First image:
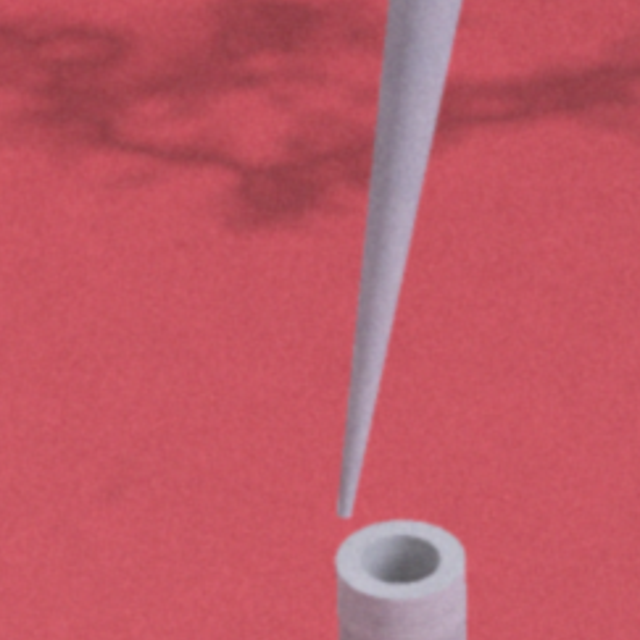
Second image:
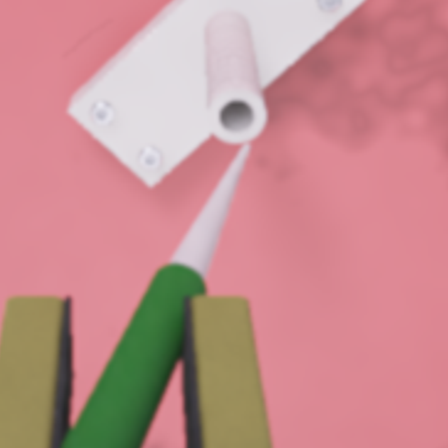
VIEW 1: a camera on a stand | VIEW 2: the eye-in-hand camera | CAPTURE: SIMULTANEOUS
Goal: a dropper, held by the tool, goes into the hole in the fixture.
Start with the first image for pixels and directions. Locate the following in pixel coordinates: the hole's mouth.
[400, 559]
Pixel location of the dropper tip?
[343, 514]
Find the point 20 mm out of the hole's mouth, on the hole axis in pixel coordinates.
[395, 341]
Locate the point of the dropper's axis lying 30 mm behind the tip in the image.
[401, 150]
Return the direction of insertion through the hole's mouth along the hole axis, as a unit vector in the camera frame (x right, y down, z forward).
[0.01, 0.83, 0.55]
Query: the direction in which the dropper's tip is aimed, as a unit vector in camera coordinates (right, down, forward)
[-0.15, 0.91, 0.40]
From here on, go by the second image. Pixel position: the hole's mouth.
[236, 116]
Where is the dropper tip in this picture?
[247, 146]
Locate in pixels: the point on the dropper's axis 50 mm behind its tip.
[172, 301]
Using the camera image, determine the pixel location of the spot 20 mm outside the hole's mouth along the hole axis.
[242, 166]
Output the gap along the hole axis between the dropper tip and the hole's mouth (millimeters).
3.2 mm
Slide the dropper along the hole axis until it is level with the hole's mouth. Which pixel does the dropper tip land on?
[246, 138]
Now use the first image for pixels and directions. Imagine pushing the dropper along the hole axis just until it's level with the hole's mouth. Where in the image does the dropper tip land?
[344, 548]
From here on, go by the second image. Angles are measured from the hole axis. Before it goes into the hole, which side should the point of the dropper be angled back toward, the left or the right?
It should be angled back toward the left.
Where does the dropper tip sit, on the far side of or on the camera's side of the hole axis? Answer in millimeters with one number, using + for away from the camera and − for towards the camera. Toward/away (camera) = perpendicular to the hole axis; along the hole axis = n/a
4.4
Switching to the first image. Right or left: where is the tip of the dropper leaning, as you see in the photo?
left
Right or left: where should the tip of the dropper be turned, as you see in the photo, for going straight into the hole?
right
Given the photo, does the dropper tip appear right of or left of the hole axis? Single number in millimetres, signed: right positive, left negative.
-4.2
